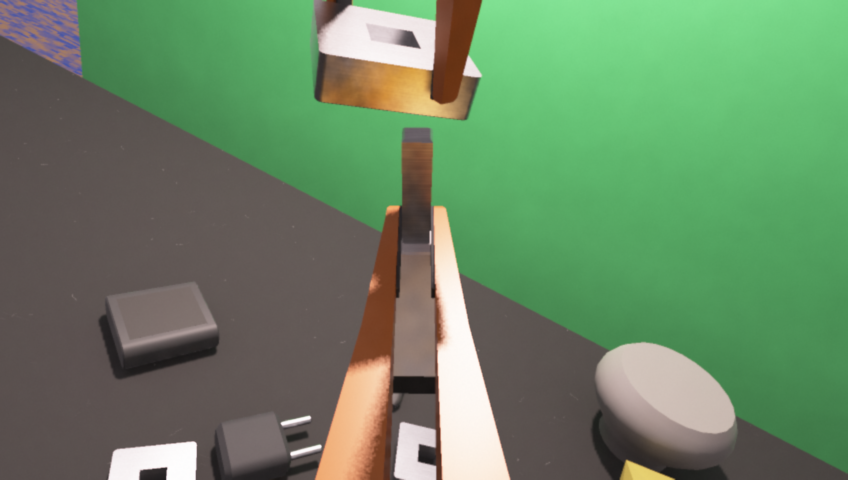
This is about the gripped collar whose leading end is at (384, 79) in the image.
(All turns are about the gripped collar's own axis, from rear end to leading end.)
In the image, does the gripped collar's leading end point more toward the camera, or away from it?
Away

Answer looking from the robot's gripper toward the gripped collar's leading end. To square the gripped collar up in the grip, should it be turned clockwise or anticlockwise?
Anticlockwise
